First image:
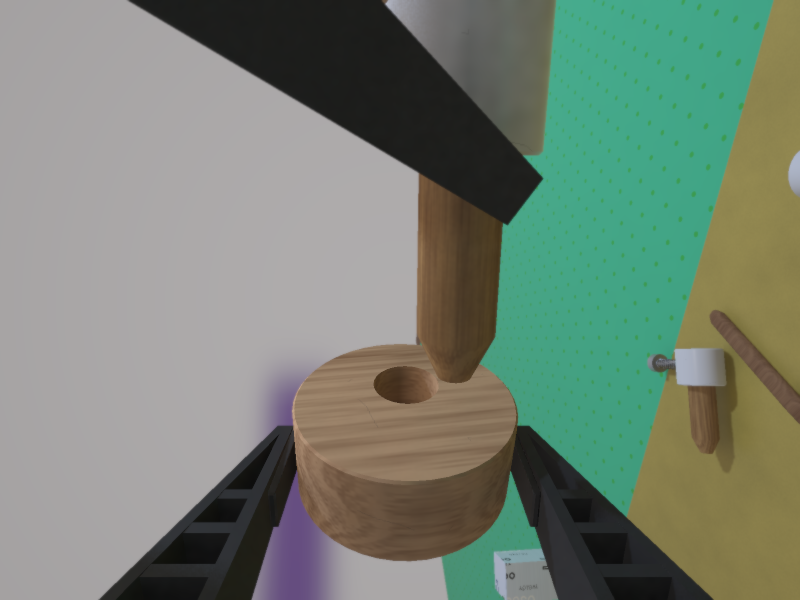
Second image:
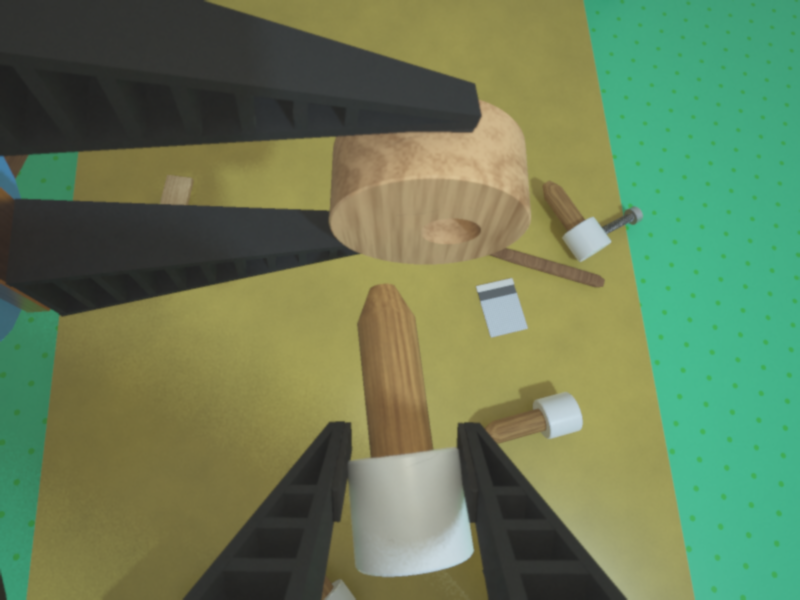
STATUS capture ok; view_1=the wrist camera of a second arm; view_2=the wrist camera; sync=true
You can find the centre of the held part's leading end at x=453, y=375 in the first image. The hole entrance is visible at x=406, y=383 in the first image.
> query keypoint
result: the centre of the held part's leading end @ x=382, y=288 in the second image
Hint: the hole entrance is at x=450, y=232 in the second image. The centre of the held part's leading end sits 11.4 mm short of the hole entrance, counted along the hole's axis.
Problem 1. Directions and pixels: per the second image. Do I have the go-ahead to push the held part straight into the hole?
Not yet. Tilt the held part's back end 7 deg to the left, pivoting on its leading end. Shift the held part 15 mm to the right and 4 mm nearer to the camera. Then guide it straight in.
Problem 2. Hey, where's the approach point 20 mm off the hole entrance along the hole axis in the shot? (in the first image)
x=409, y=294
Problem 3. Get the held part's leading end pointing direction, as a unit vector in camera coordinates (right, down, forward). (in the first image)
[0.00, 0.95, 0.30]
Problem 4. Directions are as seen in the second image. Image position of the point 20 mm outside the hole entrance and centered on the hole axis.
x=452, y=320
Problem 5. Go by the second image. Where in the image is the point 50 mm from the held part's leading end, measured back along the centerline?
x=411, y=532
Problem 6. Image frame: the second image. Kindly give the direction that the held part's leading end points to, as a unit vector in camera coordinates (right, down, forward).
[-0.12, -0.95, 0.28]
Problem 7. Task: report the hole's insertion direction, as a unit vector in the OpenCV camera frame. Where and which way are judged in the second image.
[0.01, -0.96, 0.29]
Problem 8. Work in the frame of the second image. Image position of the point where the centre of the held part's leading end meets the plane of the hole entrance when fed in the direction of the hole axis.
x=383, y=240
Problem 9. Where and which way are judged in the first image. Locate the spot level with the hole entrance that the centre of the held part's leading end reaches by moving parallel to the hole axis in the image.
x=449, y=429
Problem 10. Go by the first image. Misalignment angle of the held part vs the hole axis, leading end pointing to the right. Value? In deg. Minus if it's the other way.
+2
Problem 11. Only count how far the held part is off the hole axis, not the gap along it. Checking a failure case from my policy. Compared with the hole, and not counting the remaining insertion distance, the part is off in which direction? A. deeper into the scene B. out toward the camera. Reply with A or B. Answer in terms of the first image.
B
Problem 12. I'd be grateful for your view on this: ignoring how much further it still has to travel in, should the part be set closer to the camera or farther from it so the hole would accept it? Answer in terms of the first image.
farther
